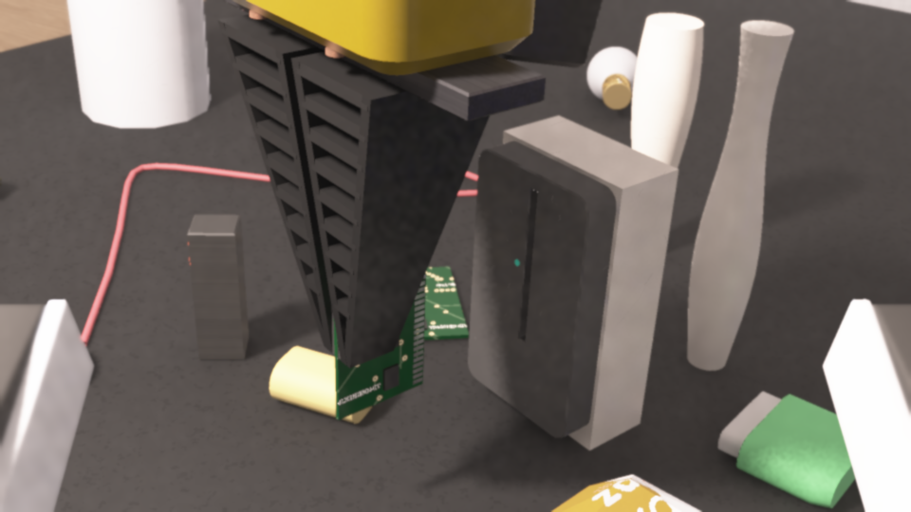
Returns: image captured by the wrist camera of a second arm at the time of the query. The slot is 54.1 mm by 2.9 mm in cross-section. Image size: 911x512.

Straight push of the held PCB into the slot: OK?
Yes. It's lined up and straight, so slide it straight in.
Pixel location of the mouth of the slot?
(527, 268)
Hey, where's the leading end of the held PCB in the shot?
(423, 308)
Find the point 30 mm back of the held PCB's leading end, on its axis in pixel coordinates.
(337, 342)
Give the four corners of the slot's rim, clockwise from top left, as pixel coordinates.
(530, 188), (536, 192), (524, 342), (518, 338)
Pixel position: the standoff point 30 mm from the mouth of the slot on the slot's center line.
(452, 296)
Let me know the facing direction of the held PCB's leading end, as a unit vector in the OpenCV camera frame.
[0.78, -0.27, 0.56]
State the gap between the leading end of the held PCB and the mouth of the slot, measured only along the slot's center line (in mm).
40.8 mm
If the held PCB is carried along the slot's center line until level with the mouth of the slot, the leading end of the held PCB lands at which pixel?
(527, 269)
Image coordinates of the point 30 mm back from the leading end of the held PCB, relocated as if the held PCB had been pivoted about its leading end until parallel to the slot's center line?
(337, 342)
